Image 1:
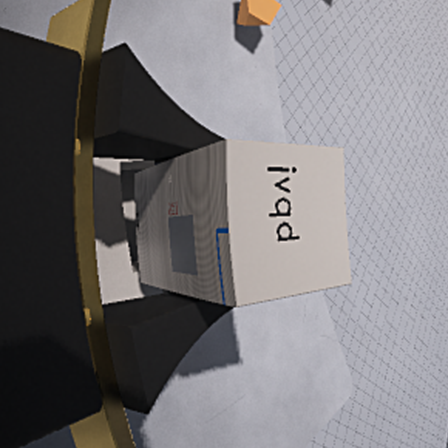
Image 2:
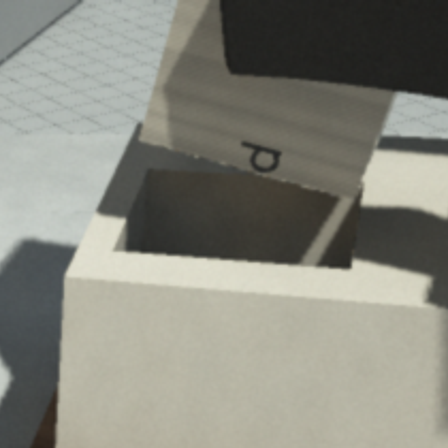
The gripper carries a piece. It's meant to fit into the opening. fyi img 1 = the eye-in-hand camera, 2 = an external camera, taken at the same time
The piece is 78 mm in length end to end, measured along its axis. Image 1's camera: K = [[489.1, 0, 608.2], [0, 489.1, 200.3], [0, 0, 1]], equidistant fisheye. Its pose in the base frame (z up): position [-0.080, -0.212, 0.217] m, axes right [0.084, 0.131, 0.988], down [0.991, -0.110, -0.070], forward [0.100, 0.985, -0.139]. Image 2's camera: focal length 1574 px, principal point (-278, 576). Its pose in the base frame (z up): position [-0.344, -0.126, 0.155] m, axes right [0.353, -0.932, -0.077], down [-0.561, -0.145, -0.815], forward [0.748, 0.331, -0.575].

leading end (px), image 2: (264, 134)
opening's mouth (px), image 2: (242, 215)
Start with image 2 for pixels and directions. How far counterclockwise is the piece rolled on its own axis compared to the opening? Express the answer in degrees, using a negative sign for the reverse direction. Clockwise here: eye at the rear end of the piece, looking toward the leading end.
-5
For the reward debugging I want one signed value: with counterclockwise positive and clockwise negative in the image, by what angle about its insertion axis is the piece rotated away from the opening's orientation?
-5°
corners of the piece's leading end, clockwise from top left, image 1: (134, 173), (217, 174), (223, 271), (140, 282)
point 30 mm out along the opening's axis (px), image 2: (263, 37)
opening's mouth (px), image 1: (165, 211)
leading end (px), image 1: (179, 225)
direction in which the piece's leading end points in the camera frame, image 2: [-0.10, 0.77, 0.63]
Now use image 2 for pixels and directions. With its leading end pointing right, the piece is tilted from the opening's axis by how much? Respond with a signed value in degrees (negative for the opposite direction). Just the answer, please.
-11
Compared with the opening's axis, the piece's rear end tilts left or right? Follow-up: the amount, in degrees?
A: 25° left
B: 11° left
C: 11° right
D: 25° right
C
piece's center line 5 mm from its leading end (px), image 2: (274, 106)
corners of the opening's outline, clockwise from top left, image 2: (148, 168), (364, 181), (351, 270), (112, 251)
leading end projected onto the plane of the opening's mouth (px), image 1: (163, 226)
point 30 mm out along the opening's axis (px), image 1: (206, 205)
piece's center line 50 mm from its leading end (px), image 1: (239, 222)
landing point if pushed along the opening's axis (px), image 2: (256, 204)
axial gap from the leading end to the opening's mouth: 12 mm
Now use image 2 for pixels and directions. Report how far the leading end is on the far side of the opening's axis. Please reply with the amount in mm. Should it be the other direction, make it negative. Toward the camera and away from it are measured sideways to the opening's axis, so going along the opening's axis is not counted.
5
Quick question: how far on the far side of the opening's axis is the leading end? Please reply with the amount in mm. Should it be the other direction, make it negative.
5
